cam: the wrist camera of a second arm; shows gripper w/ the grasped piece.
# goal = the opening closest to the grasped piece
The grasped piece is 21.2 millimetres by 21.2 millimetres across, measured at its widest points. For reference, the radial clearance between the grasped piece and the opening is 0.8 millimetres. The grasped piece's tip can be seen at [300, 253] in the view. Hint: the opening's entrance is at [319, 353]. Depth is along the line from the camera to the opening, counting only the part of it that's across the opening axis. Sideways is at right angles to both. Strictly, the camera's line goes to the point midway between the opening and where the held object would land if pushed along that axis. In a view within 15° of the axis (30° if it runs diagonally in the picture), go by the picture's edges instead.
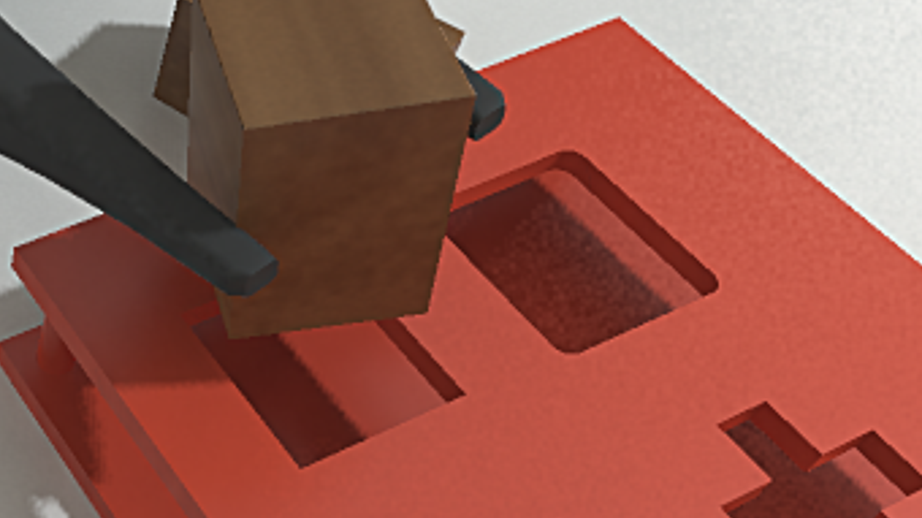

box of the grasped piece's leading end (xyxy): [186, 172, 427, 340]
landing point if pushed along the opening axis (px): [282, 299]
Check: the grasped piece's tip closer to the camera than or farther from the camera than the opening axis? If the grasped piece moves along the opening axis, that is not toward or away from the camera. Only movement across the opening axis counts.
farther
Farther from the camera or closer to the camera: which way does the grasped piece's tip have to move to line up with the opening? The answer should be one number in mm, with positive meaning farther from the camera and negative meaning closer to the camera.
-5.4
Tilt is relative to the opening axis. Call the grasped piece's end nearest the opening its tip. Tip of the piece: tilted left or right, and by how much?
Right by 9°
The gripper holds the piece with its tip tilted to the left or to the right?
The tip is tilted to the right.
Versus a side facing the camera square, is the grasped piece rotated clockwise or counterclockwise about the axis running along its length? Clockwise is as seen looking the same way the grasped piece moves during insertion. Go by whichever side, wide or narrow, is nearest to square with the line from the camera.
counterclockwise
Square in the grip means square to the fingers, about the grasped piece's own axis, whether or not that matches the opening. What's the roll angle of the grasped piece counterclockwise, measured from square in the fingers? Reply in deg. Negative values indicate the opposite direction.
-30
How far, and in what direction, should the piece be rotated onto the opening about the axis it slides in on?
22 degrees counterclockwise
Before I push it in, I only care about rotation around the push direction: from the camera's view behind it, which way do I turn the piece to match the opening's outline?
Counterclockwise
